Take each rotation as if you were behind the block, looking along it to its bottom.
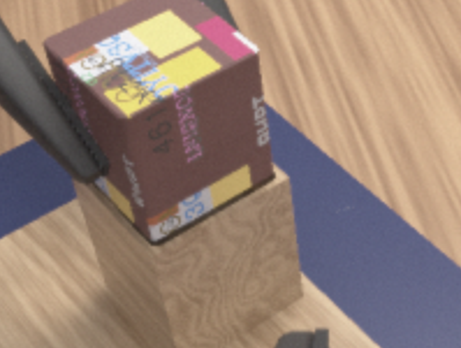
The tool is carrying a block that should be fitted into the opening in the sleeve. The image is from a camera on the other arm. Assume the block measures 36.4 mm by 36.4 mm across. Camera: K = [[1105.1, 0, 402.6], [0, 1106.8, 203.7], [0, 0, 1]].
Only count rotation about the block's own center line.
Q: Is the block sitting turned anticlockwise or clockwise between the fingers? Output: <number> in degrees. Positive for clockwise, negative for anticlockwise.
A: 0
